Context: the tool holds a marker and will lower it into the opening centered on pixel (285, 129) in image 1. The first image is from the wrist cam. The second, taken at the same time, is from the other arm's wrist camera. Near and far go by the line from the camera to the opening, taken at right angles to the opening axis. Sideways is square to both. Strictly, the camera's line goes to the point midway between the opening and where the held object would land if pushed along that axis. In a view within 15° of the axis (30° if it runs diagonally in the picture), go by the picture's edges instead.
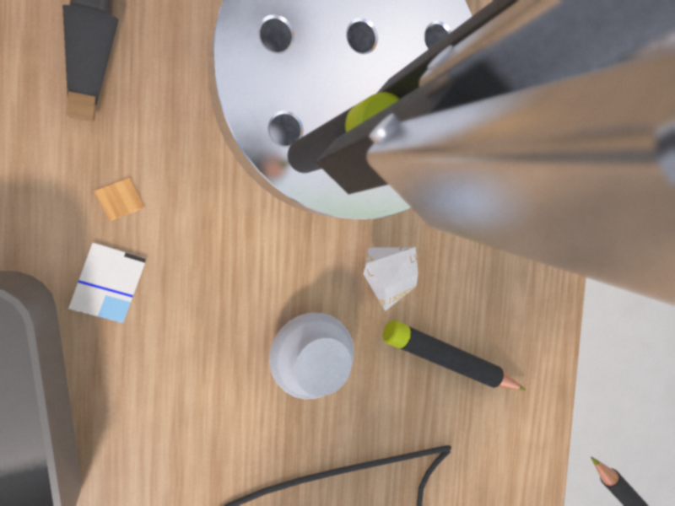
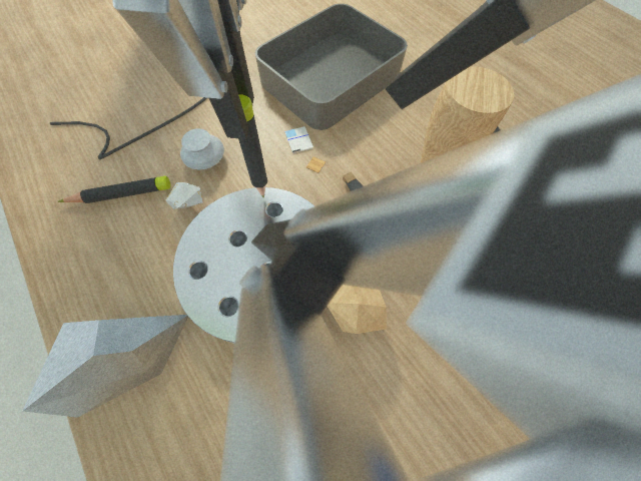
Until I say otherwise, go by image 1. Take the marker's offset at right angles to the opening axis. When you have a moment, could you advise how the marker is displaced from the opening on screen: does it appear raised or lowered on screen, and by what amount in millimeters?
Lowered, 13.9 mm
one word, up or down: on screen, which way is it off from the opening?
down
